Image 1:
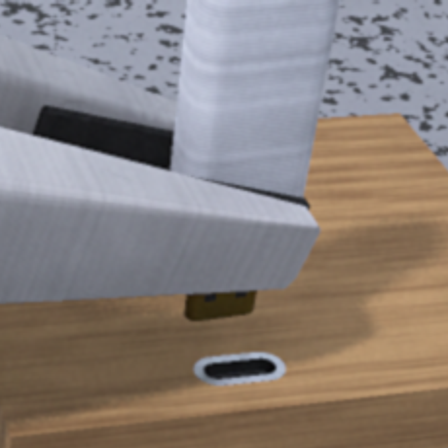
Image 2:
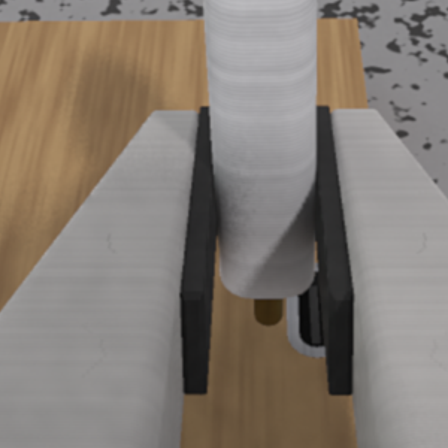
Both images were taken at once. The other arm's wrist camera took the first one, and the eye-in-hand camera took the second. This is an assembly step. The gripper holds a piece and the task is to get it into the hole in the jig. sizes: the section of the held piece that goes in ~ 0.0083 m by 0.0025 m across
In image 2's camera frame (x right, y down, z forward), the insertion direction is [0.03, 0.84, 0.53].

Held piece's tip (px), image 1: (218, 313)
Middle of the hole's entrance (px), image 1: (239, 368)
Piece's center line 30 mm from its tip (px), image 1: (255, 58)
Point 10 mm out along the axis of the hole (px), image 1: (256, 296)
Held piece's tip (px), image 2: (268, 288)
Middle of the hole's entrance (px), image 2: (314, 308)
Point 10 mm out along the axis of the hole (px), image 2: (316, 231)
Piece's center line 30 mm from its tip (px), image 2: (261, 28)
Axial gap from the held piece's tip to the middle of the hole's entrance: 4.9 mm
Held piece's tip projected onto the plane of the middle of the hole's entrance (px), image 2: (268, 325)
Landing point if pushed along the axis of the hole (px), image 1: (211, 347)
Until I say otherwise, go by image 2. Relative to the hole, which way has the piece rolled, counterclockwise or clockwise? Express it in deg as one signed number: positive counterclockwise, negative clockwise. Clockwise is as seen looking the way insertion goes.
0
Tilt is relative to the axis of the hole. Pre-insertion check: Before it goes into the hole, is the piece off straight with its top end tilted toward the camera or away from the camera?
Its top end is tilted 3° toward the camera.
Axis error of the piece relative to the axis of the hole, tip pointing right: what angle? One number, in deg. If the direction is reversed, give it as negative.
0
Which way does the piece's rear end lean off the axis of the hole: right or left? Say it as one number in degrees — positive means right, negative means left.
0
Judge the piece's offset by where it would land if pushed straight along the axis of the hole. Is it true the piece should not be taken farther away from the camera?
No
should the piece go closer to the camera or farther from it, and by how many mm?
farther from the camera, 2.1 mm
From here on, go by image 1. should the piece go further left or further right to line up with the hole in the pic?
further right
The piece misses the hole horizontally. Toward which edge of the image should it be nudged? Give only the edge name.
right
